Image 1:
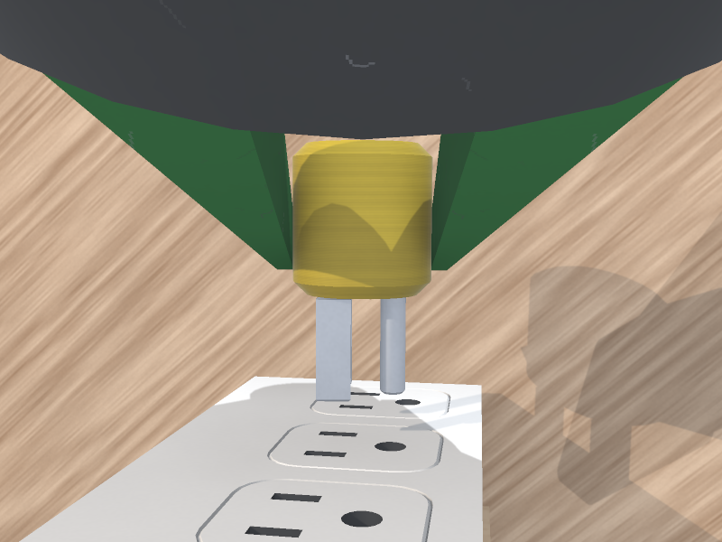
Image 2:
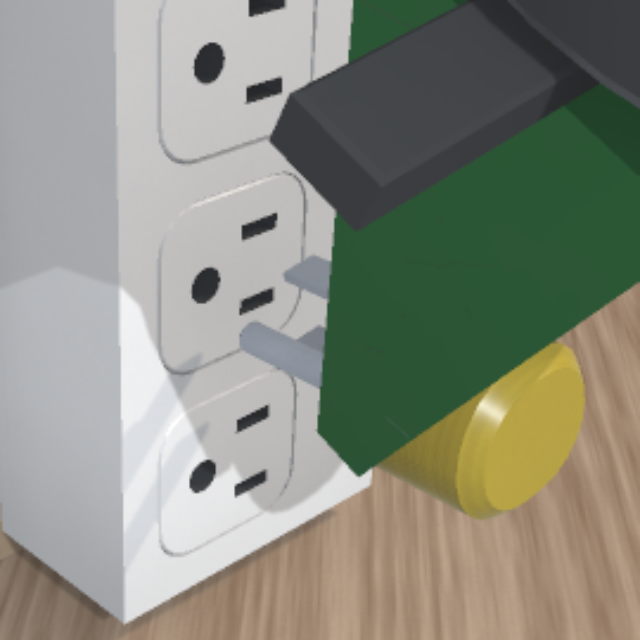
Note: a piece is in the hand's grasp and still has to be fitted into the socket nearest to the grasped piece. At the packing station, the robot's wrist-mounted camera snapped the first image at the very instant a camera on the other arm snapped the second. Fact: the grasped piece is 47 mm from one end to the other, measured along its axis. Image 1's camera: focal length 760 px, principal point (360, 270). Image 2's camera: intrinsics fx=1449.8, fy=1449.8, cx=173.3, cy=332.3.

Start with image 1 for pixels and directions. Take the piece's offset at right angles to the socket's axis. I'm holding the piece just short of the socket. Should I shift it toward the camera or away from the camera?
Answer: I should shift it toward the camera.
